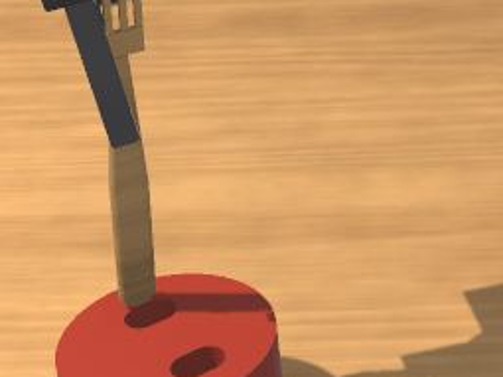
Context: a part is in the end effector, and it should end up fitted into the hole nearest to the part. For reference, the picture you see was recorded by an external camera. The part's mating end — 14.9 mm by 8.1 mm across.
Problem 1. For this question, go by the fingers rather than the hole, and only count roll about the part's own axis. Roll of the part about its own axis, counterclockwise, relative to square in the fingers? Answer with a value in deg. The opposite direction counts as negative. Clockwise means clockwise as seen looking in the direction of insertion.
14.8
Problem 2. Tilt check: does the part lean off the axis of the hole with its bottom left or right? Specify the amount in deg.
Left, 3.5°
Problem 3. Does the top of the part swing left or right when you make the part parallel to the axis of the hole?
Left
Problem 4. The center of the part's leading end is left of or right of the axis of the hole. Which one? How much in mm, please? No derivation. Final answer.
Left, 4.0 mm
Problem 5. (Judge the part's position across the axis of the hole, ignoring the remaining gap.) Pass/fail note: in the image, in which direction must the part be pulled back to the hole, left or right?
Right
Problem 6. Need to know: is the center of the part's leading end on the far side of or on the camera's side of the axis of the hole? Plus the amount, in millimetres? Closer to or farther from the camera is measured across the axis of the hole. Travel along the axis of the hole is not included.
Far side, 9.7 mm
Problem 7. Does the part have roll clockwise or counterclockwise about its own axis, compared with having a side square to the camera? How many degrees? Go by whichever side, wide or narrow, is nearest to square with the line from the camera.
Counterclockwise, 17.2°
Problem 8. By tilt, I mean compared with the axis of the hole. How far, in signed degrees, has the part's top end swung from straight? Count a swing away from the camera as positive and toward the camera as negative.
-9.4°
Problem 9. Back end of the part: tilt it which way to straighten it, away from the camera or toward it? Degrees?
Away from the camera, 9.4°
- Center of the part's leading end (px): (138, 300)
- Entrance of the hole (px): (150, 313)
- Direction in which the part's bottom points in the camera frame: [-0.05, 0.85, 0.52]
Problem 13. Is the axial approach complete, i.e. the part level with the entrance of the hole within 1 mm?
Yes
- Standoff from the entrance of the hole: 0.6 mm
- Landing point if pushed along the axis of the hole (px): (138, 301)
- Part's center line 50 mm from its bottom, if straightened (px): (120, 191)
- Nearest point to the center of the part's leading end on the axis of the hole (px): (150, 312)
